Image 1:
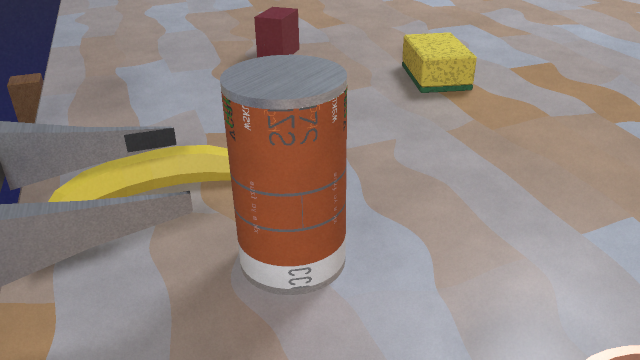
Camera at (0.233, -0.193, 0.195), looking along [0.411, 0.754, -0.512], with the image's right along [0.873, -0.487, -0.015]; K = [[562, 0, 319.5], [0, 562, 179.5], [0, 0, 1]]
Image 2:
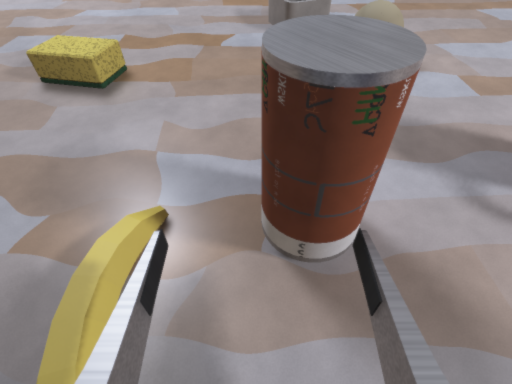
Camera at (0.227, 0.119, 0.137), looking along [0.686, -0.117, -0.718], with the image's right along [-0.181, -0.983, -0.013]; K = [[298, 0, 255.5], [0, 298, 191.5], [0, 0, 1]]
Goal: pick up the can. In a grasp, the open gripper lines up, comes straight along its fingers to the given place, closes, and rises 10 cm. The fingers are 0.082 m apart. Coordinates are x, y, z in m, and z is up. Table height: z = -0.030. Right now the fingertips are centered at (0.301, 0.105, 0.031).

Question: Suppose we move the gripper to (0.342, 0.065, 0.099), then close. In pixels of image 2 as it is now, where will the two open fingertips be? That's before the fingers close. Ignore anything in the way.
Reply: (233, 27) and (451, 24)

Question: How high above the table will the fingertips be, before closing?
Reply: 0.129 m

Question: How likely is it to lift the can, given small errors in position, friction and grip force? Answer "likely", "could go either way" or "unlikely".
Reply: unlikely

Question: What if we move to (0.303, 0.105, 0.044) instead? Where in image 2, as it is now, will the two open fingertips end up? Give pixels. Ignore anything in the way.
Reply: (158, 215) and (361, 214)
